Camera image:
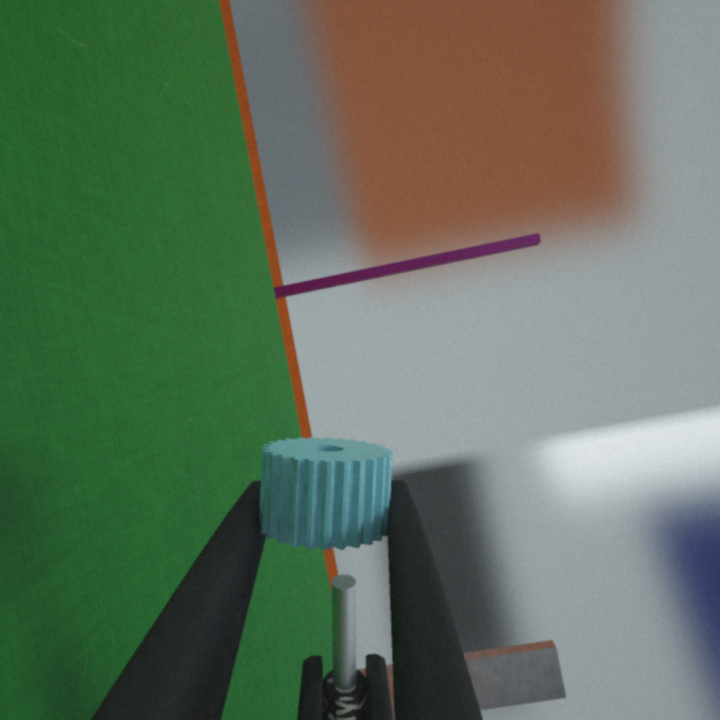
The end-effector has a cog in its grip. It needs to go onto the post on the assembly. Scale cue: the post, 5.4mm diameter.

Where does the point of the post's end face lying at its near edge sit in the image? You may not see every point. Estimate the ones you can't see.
(343, 589)
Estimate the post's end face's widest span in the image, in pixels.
24 px
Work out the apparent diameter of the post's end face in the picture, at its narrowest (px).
15 px
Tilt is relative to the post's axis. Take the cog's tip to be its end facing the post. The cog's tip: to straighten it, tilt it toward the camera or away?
Away, by 12°.
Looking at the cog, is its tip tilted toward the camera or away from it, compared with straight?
toward
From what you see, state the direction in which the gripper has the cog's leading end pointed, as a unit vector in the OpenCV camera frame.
[-0.05, 1.00, 0.04]
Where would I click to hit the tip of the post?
(343, 581)
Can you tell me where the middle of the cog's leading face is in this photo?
(324, 527)
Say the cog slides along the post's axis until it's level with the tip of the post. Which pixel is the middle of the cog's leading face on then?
(325, 581)
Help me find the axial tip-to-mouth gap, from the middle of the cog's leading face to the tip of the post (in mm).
13 mm
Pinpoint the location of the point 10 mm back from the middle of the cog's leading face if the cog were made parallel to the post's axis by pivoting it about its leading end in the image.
(323, 484)
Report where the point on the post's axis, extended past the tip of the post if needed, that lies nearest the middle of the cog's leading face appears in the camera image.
(343, 527)
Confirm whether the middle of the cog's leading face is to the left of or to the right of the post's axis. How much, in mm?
Left, 4 mm
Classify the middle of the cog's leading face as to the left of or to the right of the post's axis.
Left
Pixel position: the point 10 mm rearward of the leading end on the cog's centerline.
(326, 481)
